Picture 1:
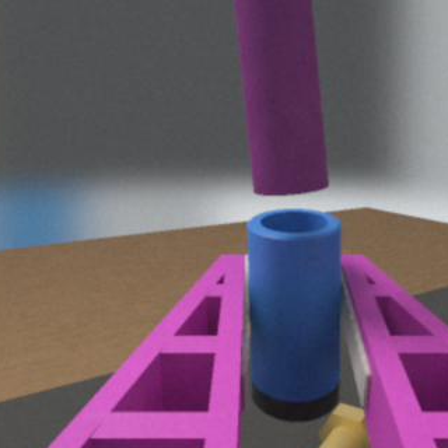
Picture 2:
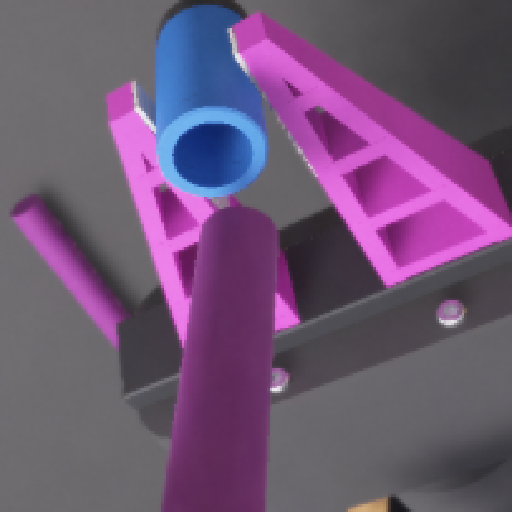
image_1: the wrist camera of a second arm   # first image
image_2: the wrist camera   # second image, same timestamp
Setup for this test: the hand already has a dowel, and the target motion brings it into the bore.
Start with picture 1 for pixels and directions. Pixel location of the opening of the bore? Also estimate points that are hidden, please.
[294, 221]

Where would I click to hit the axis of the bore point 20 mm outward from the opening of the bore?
[293, 102]

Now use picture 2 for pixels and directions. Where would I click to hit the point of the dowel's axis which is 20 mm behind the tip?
[229, 337]

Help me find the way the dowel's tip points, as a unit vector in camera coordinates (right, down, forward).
[0.13, -0.70, 0.70]

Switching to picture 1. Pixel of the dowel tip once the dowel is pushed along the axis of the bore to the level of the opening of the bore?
[291, 240]

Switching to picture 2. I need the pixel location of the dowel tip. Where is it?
[239, 237]

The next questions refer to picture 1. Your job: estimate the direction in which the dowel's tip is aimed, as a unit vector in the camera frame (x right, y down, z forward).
[0.10, 0.99, 0.08]

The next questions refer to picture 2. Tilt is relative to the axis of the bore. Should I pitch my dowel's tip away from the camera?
No.

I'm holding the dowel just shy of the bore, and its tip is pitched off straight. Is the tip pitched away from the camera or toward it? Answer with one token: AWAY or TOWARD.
AWAY

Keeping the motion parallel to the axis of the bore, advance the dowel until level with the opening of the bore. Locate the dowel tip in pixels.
[236, 201]

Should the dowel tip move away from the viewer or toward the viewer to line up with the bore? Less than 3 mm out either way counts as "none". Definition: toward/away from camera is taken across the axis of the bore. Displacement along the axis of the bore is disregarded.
Toward

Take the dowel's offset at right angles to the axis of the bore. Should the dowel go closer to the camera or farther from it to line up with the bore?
Closer

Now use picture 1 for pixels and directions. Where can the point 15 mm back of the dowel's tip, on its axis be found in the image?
[281, 87]

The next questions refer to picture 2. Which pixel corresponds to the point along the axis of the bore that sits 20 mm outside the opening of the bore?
[218, 251]

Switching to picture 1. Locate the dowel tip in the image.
[291, 188]

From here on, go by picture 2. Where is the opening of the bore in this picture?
[212, 155]

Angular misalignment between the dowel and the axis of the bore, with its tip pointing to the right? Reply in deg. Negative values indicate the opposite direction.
6.6

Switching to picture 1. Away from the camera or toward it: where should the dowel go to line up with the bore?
Away from it

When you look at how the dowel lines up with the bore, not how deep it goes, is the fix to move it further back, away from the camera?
Yes
